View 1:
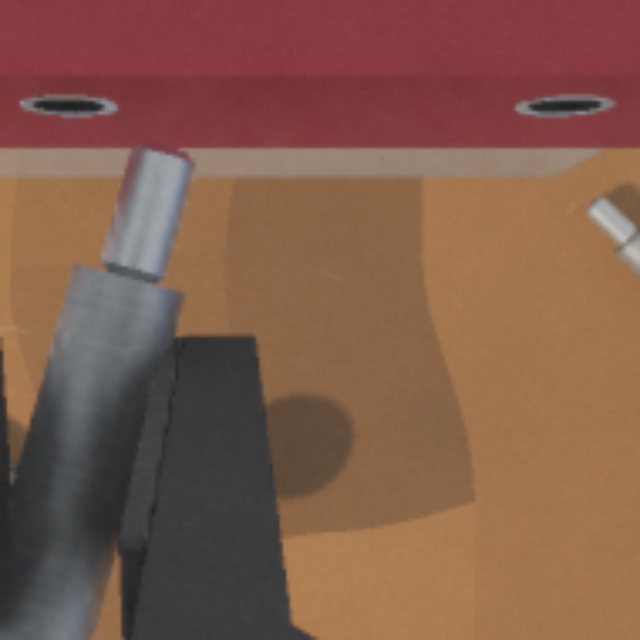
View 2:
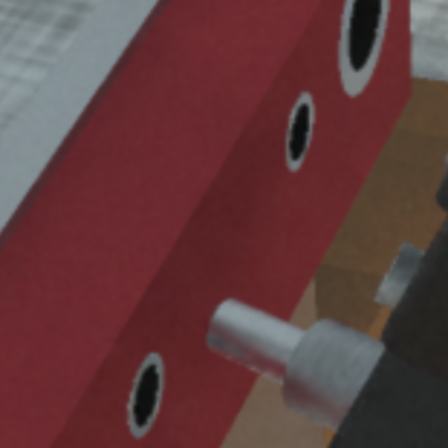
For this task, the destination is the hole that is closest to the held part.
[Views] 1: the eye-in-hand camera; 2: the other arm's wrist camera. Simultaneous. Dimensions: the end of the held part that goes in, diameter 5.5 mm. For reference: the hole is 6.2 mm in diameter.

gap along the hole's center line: 4.2 mm
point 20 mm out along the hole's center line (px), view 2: (343, 440)
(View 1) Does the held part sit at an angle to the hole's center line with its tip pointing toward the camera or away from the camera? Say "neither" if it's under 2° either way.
toward
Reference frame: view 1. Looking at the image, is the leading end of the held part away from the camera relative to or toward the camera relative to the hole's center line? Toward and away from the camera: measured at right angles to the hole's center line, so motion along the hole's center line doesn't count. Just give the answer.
toward
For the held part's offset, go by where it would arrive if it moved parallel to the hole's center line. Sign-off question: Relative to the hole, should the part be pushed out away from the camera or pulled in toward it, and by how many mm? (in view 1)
Out away from the camera, 4.2 mm
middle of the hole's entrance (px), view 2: (146, 395)
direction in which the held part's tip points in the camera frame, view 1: [0.25, -0.96, 0.10]
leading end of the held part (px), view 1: (166, 148)
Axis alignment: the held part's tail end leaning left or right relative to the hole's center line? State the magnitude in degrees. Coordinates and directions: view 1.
left, 15°
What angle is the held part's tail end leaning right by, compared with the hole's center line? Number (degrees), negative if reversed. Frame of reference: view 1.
-15
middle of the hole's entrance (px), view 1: (69, 105)
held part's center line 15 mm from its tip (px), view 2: (346, 381)
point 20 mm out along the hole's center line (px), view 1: (64, 343)
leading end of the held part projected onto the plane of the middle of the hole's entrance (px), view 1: (166, 98)
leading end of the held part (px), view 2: (217, 322)
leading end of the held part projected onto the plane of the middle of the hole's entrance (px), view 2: (177, 313)
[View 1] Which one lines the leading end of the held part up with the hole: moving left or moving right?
left
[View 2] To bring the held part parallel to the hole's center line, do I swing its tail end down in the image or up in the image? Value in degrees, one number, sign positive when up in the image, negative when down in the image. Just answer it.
11
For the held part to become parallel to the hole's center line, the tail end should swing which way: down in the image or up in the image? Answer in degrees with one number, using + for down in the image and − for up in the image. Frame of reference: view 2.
-11
